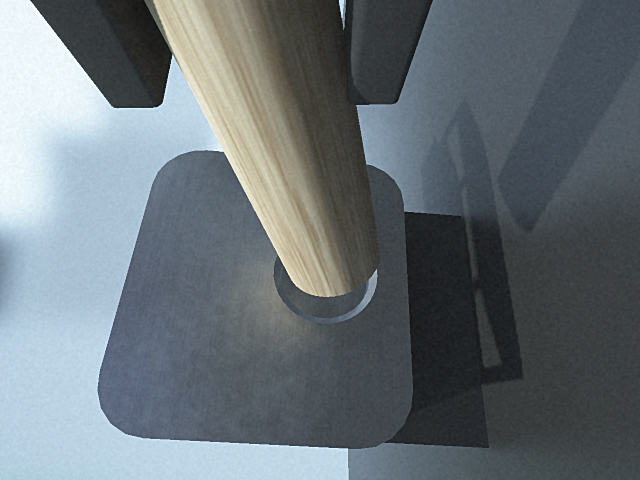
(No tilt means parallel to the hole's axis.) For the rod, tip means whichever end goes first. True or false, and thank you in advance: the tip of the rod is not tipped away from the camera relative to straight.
True

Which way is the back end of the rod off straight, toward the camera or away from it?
Away from the camera, by 11°.

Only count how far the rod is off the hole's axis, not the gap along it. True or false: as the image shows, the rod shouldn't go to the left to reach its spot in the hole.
False

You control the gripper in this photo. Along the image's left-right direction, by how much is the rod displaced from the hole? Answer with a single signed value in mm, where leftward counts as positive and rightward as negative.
-0.8 mm

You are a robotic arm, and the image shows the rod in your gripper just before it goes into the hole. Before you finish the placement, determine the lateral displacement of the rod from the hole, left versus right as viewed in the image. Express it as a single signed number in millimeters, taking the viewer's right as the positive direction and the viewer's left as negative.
+0.8 mm

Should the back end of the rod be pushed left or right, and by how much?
Right, 20°
